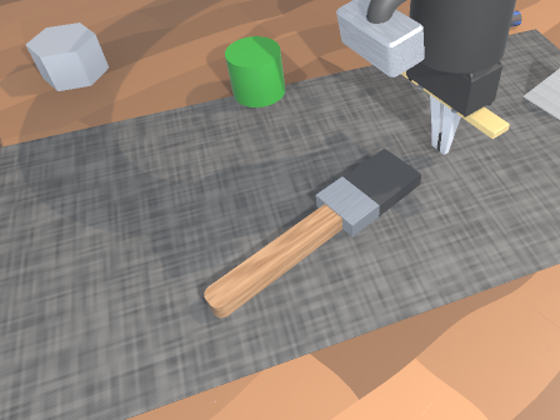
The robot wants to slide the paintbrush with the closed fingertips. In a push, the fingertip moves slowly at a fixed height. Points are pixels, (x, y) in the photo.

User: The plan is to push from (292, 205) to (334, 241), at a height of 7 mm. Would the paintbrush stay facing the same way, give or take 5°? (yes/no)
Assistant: no
